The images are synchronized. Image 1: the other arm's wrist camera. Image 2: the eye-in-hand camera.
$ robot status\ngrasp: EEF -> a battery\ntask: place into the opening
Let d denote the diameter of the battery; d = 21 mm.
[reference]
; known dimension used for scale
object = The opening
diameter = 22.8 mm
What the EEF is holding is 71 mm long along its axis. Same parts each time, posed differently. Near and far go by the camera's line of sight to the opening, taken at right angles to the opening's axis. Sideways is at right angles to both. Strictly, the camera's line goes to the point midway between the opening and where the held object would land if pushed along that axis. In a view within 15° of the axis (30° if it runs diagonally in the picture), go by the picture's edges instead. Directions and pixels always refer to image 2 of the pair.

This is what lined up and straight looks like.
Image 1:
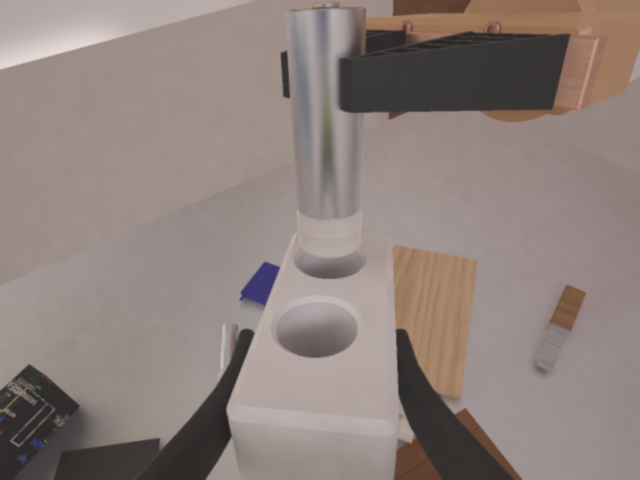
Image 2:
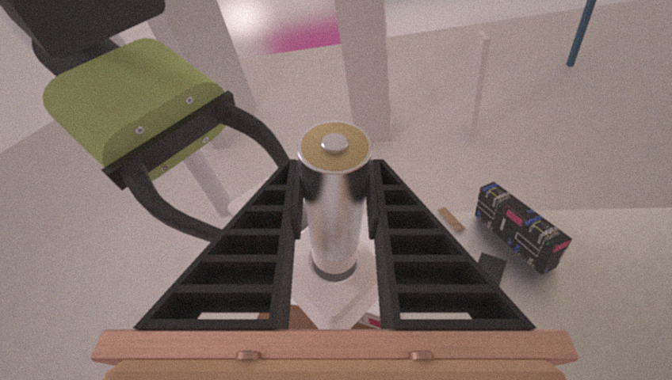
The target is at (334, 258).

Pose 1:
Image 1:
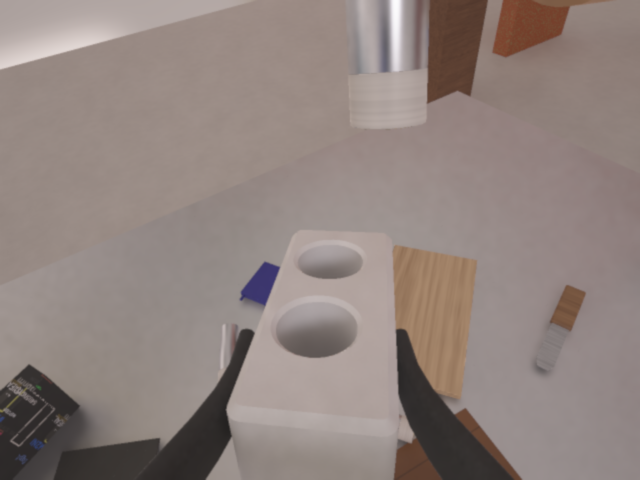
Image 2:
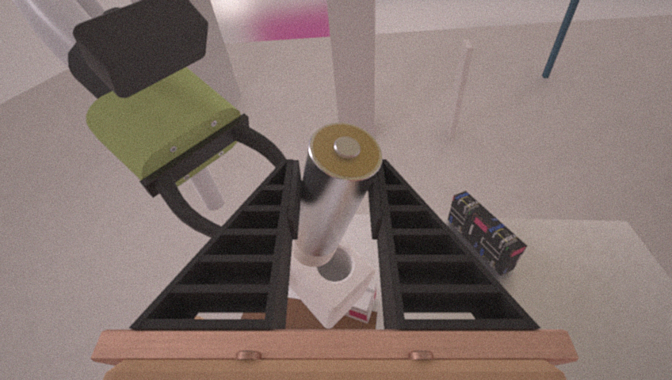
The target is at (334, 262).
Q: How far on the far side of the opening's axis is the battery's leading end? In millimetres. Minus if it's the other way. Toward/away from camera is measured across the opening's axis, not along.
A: -12
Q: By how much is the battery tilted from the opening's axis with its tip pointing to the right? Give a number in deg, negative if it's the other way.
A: -7
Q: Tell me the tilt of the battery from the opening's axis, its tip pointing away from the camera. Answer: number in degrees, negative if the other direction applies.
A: 1
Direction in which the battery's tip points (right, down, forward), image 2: [-0.19, 0.53, 0.83]

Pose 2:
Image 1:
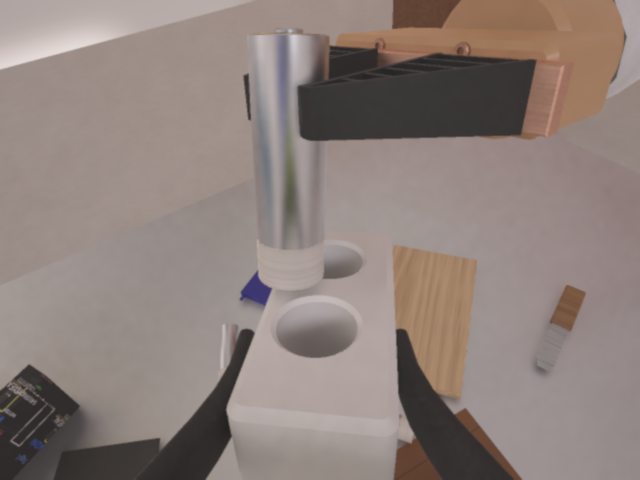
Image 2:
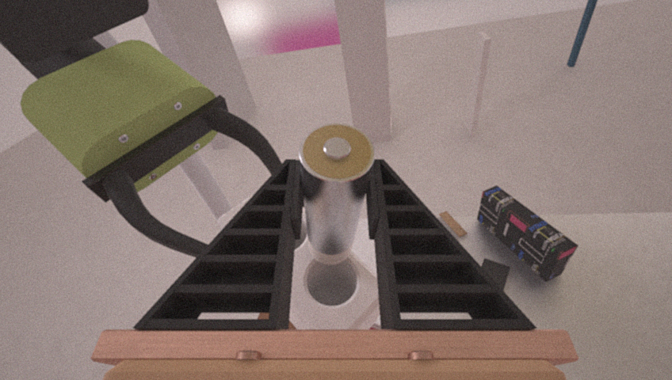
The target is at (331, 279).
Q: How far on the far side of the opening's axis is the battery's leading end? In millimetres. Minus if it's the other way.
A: 17
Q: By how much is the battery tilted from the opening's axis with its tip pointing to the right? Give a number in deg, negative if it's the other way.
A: -2
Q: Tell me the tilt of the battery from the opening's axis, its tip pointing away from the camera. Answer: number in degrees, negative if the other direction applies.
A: 5
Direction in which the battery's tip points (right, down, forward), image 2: [-0.04, 0.51, 0.86]

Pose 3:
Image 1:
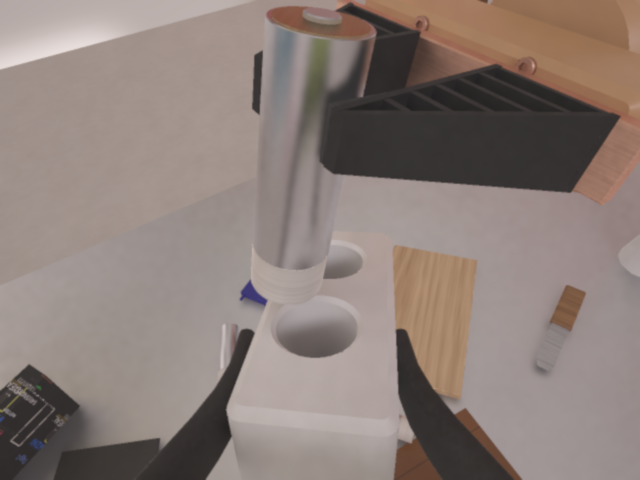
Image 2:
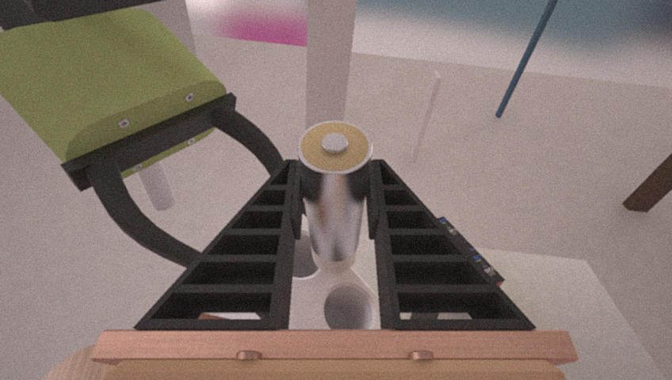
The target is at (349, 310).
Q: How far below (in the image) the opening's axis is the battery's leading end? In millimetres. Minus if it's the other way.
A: -24
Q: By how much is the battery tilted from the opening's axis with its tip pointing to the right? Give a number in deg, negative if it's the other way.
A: 15
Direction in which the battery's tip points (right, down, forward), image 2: [0.00, 0.59, 0.81]

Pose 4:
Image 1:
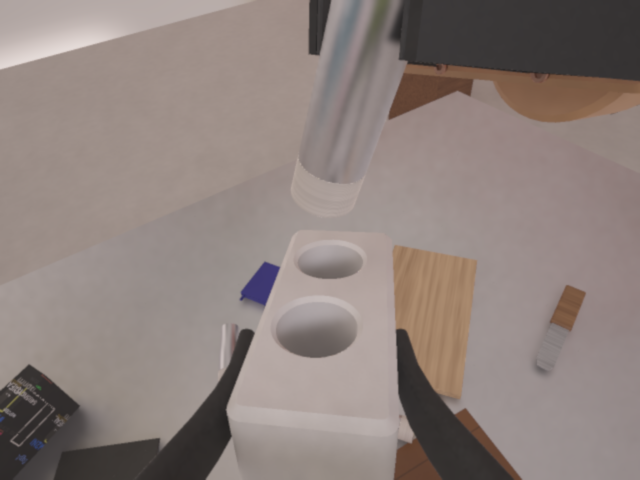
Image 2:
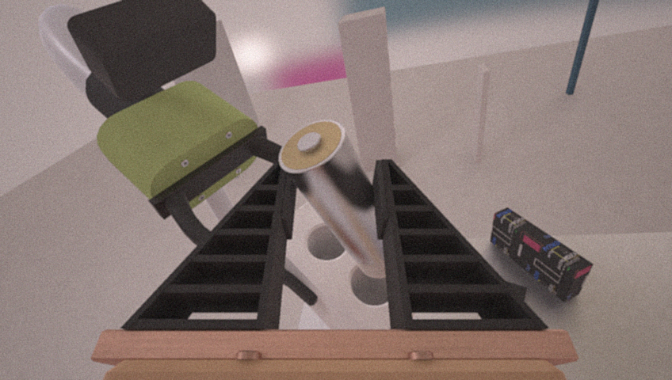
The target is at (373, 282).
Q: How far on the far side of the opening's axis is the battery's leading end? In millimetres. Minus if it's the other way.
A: 2
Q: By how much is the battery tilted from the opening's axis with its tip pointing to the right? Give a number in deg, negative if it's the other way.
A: 21
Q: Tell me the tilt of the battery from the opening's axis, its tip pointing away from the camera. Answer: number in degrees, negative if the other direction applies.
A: 6
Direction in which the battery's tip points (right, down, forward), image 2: [0.39, 0.60, 0.70]

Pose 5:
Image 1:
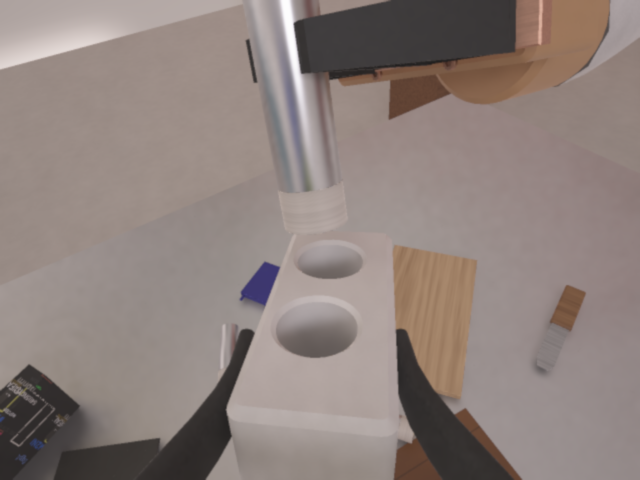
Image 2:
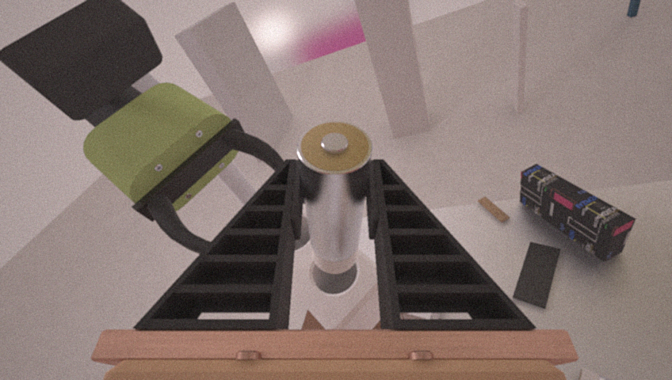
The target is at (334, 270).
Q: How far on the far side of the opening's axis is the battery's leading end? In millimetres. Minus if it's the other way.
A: 2
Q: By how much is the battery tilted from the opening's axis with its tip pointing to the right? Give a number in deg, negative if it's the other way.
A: -10
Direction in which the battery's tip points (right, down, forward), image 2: [0.00, 0.59, 0.81]
